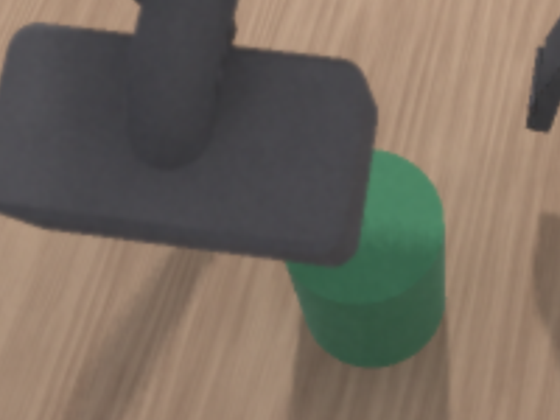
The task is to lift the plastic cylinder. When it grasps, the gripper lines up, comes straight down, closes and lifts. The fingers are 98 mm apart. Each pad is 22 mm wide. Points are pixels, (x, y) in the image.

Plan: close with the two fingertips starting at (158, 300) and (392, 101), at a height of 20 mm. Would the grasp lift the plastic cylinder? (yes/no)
no
